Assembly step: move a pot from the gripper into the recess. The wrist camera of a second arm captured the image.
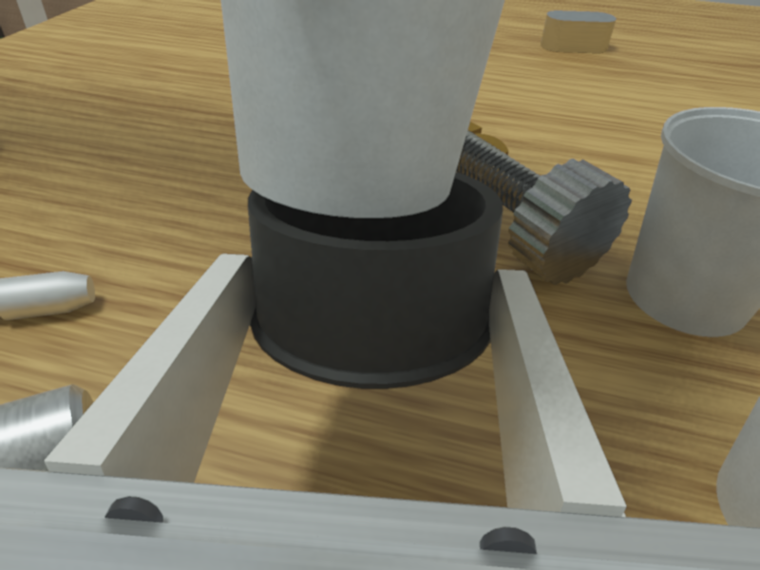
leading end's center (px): [346, 174]
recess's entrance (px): [375, 196]
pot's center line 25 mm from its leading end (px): [359, 26]
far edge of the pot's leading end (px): [349, 144]
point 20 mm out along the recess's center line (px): [378, 82]
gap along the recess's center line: 4 mm
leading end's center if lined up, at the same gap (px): [375, 177]
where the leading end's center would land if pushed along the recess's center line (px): [346, 194]
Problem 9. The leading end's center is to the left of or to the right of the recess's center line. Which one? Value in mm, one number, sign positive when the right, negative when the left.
-5
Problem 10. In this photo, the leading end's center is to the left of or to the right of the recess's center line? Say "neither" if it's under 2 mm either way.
left
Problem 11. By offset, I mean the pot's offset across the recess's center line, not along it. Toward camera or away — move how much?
1 mm toward the camera.
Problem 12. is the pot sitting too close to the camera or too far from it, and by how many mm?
too far from the camera, 1 mm
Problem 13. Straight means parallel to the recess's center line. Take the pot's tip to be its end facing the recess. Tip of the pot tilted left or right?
Left
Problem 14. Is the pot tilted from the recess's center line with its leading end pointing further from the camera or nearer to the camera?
further
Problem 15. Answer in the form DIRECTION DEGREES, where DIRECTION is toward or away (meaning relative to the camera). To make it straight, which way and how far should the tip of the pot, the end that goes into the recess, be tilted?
toward 2
